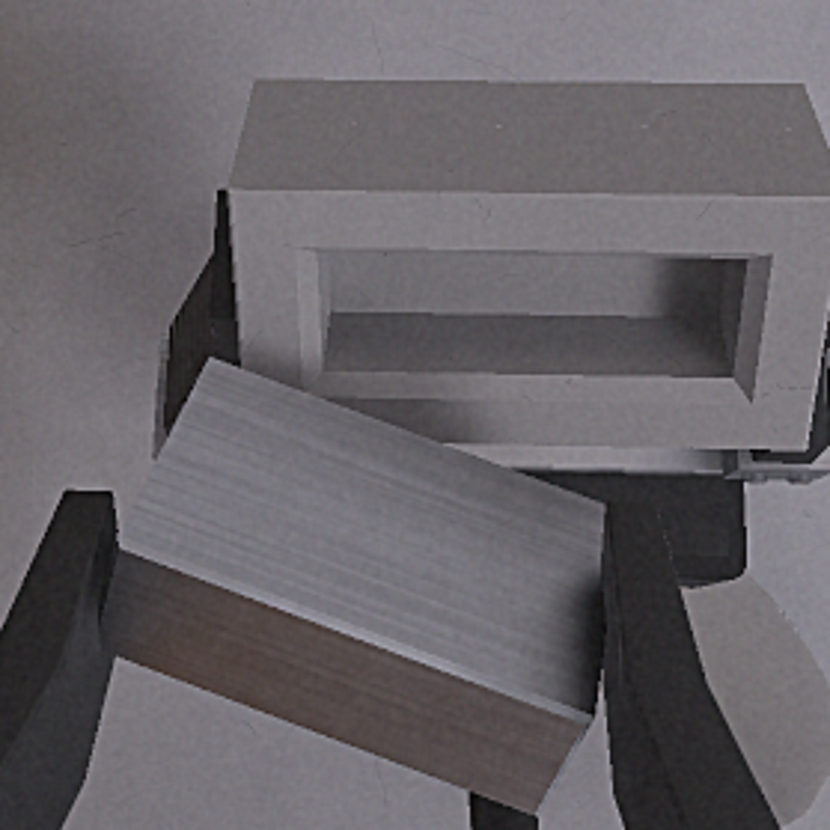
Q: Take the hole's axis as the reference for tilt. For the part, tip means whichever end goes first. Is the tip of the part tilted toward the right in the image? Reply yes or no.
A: yes
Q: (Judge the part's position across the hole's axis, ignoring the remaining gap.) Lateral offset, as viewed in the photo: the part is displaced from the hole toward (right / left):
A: Left
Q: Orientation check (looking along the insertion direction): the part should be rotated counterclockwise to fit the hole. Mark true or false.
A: True
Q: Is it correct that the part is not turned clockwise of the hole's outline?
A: No
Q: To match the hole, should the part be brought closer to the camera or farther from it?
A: Closer
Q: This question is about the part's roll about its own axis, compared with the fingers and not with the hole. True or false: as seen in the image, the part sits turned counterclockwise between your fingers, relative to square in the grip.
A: False
